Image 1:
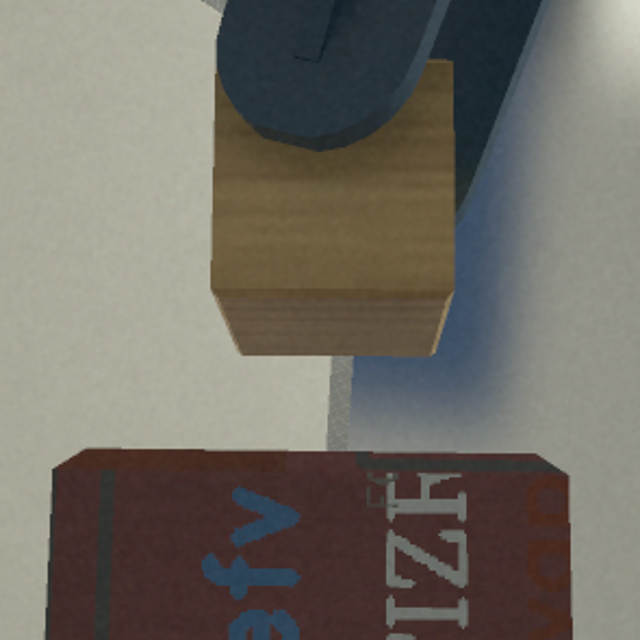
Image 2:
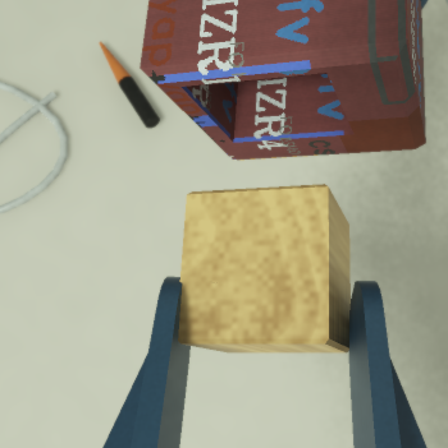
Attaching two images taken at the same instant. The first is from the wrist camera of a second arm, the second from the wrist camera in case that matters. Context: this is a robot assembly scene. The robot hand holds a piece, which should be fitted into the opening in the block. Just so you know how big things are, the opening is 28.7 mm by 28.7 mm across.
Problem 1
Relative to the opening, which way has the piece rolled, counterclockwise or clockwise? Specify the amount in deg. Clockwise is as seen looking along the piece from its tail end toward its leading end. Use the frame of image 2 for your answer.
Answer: Clockwise, 2.4 degrees
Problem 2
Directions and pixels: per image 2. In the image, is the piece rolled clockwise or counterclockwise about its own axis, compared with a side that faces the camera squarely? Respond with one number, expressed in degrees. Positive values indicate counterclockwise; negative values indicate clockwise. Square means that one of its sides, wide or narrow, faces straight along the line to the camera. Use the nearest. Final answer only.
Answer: 15.1
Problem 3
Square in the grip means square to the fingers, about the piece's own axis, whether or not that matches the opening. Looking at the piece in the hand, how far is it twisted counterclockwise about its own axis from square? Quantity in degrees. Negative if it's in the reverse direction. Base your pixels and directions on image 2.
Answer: 15.1
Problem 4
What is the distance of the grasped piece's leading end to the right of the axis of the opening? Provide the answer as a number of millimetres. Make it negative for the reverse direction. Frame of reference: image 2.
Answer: 1.1
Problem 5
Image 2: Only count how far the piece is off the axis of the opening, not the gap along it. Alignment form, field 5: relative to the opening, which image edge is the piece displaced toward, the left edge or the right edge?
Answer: Right edge
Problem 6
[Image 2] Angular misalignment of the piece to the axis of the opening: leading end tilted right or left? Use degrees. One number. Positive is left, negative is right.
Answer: 1.3
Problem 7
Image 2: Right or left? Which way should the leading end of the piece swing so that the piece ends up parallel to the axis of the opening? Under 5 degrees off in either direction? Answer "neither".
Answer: neither
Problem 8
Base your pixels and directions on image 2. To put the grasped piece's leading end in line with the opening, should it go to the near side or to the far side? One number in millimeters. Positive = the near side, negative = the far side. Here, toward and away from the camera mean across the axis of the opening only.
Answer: 2.0
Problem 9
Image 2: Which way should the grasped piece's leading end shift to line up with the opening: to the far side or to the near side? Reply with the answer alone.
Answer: Near side
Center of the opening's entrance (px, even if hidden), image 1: (351, 493)
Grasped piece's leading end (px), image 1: (334, 329)
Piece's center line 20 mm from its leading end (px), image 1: (335, 172)
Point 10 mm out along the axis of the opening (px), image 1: (352, 411)
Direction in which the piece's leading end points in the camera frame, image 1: [-0.01, 0.99, -0.11]
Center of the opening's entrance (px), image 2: (274, 112)
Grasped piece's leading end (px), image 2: (274, 207)
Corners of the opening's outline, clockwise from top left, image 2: (180, 86), (326, 72), (354, 134), (233, 142)
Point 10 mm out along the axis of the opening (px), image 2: (271, 157)
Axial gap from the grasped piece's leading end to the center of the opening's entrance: 20.0 mm
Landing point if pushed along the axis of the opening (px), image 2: (279, 116)
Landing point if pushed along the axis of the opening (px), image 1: (333, 492)
